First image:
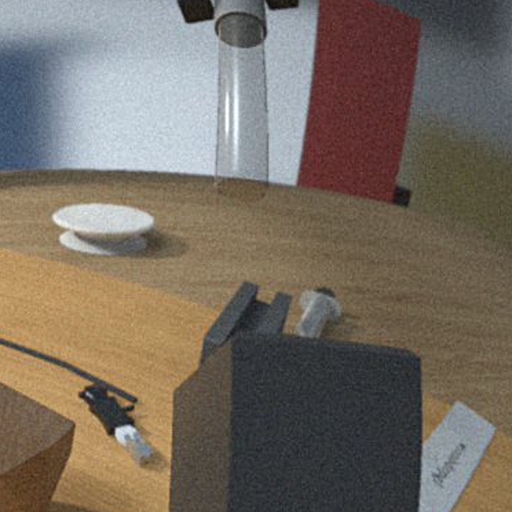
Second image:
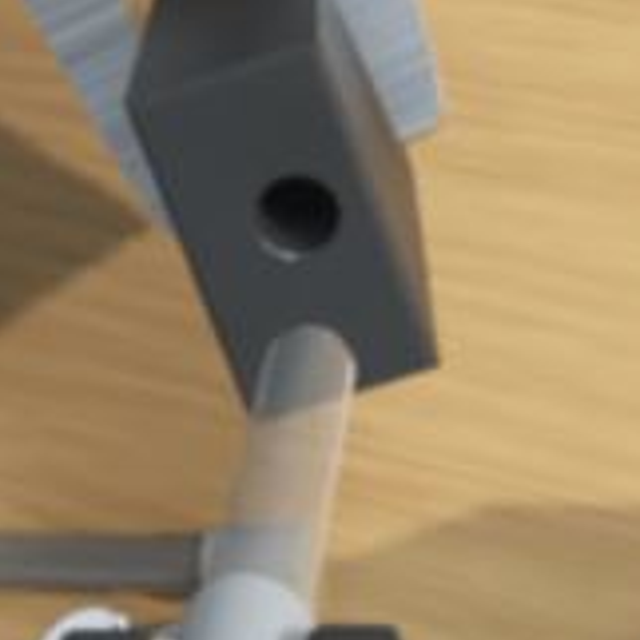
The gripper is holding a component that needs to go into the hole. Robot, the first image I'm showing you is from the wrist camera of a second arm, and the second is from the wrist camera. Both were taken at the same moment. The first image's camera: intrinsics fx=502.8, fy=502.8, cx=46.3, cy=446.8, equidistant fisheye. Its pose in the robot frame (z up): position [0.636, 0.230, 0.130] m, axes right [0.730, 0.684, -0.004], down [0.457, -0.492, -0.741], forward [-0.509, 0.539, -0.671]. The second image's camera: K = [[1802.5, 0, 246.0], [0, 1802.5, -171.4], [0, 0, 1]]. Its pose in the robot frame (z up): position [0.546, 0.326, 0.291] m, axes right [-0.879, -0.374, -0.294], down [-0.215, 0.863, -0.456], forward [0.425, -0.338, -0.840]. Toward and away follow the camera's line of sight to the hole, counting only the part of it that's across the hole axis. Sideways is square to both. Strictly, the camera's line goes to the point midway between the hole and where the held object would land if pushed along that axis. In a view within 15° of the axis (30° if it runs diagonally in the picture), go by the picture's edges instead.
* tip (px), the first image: [241, 190]
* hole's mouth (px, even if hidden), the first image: [261, 365]
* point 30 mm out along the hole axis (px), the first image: [249, 181]
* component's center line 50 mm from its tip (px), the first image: [239, 2]
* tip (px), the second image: [311, 362]
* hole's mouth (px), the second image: [297, 216]
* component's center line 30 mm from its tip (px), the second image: [268, 551]
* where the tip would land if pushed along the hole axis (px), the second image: [310, 233]
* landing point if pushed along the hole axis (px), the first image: [250, 368]

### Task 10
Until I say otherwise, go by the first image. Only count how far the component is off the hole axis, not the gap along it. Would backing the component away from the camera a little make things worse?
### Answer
Yes

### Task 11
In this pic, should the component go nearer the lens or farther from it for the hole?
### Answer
Nearer

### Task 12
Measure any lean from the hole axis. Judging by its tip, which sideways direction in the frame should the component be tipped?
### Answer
Right

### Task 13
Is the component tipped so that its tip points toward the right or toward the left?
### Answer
Its tip points toward the left.

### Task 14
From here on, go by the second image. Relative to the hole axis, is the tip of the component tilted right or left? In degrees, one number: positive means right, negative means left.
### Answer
7

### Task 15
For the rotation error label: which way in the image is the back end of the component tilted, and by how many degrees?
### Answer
Left, 7°

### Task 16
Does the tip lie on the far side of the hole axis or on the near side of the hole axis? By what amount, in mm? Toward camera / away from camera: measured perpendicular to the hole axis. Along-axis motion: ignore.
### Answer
far side, 2.1 mm
